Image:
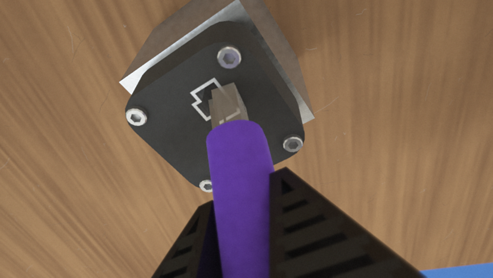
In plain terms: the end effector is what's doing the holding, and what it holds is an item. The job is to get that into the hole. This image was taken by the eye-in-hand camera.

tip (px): (229, 98)
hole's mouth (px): (216, 102)
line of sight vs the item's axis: 47°
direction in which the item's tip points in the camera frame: [-0.17, -0.80, 0.58]
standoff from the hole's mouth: 2.1 mm
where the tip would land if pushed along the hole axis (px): (229, 95)
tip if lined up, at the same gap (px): (216, 106)
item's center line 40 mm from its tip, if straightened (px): (220, 207)
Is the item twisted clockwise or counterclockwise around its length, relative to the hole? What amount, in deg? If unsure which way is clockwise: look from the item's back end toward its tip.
clockwise, 16°
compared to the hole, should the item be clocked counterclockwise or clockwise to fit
counterclockwise
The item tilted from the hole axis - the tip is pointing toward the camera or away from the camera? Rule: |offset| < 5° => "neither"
toward
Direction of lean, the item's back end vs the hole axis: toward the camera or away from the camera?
away
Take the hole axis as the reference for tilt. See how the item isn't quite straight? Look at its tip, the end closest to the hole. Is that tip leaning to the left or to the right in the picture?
Left
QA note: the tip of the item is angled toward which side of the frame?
Left
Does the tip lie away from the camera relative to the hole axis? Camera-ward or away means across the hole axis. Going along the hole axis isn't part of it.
no
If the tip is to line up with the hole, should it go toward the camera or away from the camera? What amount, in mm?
away, 3.1 mm
